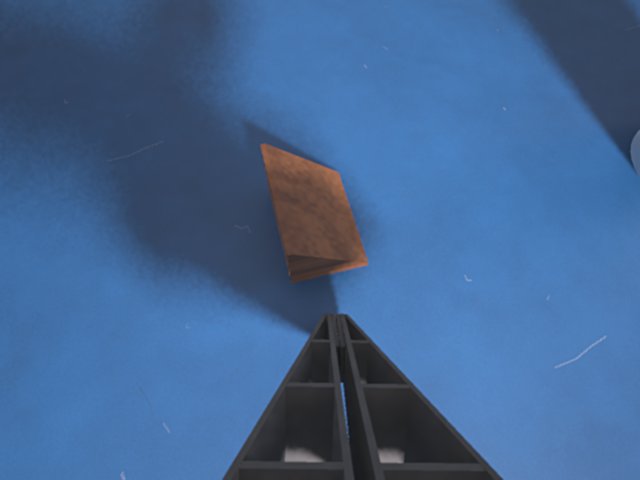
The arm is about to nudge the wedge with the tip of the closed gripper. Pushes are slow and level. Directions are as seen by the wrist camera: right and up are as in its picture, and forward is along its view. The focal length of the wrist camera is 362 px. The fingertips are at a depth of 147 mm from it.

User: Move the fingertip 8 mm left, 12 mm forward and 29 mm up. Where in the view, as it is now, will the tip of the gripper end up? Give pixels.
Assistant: (315, 257)

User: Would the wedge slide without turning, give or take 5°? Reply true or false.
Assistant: true

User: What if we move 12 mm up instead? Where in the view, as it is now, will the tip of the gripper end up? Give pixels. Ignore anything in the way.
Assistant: (334, 300)
